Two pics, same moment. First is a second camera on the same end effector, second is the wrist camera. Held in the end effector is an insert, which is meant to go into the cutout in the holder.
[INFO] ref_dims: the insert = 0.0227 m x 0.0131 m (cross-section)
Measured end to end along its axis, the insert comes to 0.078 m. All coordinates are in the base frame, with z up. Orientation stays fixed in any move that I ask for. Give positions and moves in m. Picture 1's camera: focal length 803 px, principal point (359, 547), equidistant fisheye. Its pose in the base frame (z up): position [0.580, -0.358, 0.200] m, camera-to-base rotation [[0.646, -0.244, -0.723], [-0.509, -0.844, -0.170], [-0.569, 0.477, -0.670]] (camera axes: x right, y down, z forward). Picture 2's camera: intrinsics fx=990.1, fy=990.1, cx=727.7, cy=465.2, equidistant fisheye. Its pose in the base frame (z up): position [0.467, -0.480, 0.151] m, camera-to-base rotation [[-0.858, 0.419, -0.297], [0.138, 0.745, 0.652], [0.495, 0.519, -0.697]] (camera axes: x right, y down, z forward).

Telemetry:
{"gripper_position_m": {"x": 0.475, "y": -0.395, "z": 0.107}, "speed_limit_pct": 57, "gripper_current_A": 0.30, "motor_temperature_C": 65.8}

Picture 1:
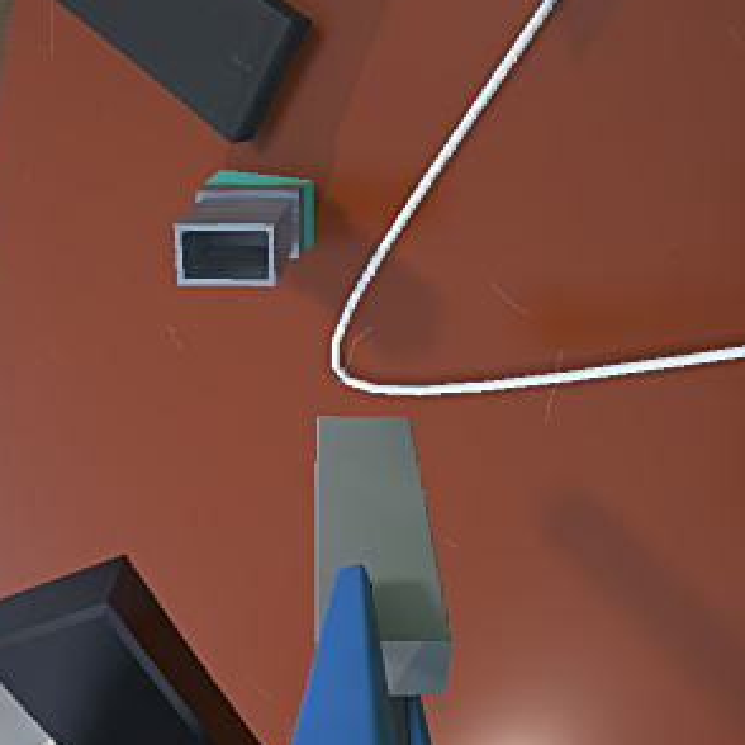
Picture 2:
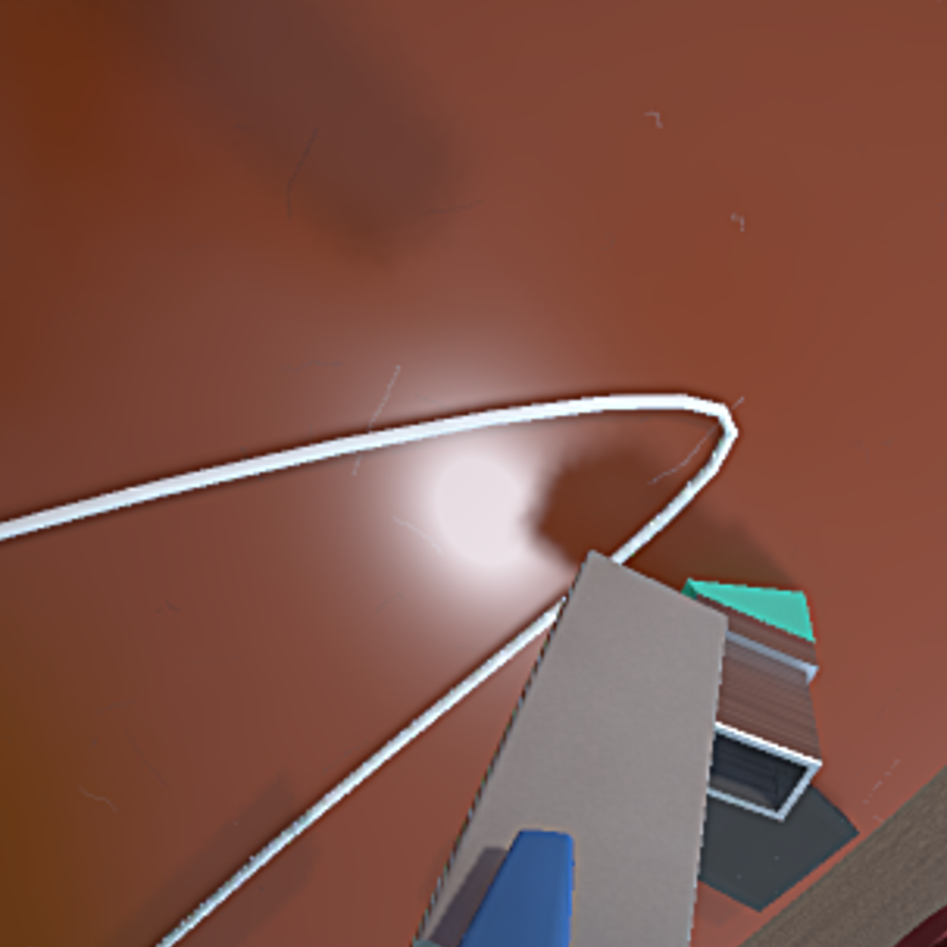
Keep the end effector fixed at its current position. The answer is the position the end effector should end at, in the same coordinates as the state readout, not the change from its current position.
{"x": 0.475, "y": -0.395, "z": 0.107}

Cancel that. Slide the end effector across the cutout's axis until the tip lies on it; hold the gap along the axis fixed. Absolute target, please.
{"x": 0.475, "y": -0.345, "z": 0.127}
